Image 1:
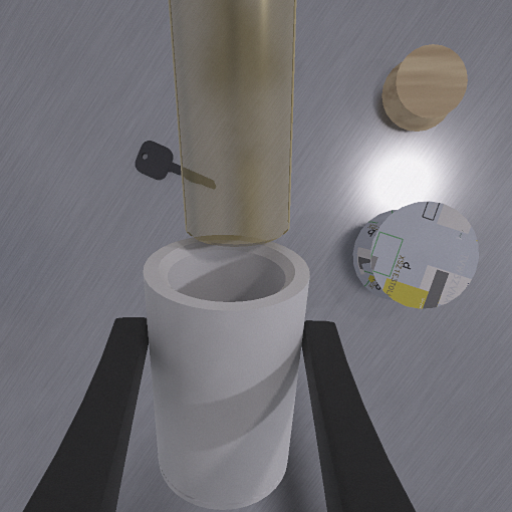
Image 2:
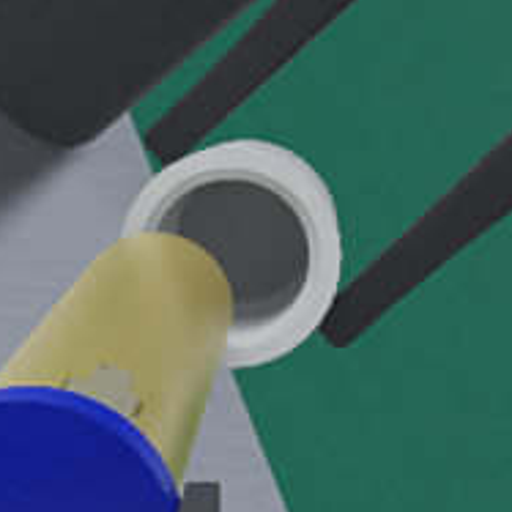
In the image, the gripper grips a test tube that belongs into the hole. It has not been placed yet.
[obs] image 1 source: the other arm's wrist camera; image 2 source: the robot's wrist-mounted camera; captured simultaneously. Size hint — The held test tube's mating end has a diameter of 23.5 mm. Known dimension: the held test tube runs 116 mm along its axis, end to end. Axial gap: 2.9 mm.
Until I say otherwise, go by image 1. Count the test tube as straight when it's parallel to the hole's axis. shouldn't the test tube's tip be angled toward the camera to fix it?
no

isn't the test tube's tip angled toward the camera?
yes

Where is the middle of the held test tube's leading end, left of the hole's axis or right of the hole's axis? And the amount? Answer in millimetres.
2.1 mm right

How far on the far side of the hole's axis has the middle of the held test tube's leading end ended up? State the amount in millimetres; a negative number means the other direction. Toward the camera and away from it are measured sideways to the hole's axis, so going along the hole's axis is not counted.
+13.1
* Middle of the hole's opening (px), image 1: (227, 267)
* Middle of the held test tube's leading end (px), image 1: (237, 230)
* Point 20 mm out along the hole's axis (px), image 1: (228, 170)
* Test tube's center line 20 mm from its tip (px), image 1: (235, 137)
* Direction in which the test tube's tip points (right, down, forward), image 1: [0.02, 0.89, 0.46]
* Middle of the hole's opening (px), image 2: (230, 258)
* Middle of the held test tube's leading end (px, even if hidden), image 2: (155, 307)
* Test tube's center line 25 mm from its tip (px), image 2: (136, 341)
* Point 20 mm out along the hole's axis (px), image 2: (222, 270)
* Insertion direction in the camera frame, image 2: [-0.09, -0.05, 0.99]
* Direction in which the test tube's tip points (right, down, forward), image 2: [-0.08, -0.12, 0.99]
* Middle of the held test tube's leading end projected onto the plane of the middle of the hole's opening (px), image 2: (157, 305)
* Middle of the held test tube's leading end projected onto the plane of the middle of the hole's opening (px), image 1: (237, 241)
